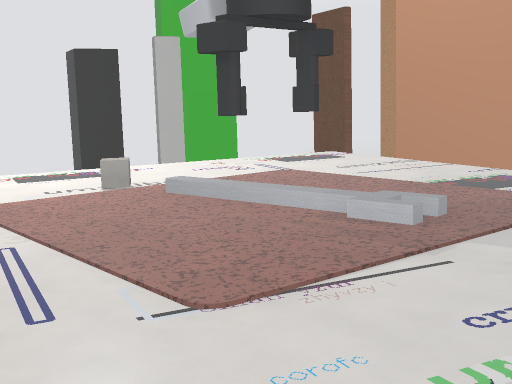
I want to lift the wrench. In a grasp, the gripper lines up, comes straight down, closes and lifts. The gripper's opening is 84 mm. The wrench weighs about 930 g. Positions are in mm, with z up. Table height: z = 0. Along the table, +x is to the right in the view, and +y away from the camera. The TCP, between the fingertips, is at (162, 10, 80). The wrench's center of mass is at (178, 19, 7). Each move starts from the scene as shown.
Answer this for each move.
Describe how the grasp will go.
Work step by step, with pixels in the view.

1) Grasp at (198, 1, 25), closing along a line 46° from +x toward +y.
Open fingertips: (282, 183) and (344, 172)
Their height above the table: 25 mm
Way in: clear.
Between the pads: nothing. They close 10 mm short of it.
Answer: The fingers miss it, and close on air.

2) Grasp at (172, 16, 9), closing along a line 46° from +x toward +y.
Open fingertips: (250, 201) and (314, 188)
Their height above the table: 9 mm
Way in: clear.
The fingers overlap it by 6 mm from their tips.
Width at the pads: 24 mm
Once gripped, the pads press on it head-on.
Weight: about 930 g
Center of mass: (291, 195), 2 mm horizontally from the middle of where it's gripped
The pads can hold that.
Answer: It's held firmly, and lifts cleanly.

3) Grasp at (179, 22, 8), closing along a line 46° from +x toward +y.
Open fingertips: (259, 200) and (321, 188)
Their height above the table: 8 mm
Way in: clear.
The fingers overlap it by 6 mm from their tips.
Width at the pads: 25 mm
Once gripped, the pads press on it head-on.
Weight: about 930 g
Center of mass: (291, 195), 1 mm horizontally from the middle of where it's gripped
The pads can hold that.
Answer: It's held firmly, and lifts cleanly.

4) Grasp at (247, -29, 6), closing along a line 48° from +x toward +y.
Open fingertips: (351, 211) and (405, 196)
Their height above the table: 6 mm
Way in: clear.
The fingers overlap it by 8 mm from their tips.
Width at the pads: 54 mm
Once gripped, the pads press on it head-on.
Weight: about 930 g
Center of mass: (291, 195), 83 mm horizontally from the middle of where it's gripped
That's more twist than the pads can resist.
Answer: It swings in the fingers, since they grip too far from its center of mass.

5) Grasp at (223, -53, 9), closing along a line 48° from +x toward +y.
Open fingertips: (322, 214) and (383, 198)
Their height above the table: 9 mm
Way in: a finger hits the wrench at (399, 192).
Answer: A finger hits the wrench on the way in.
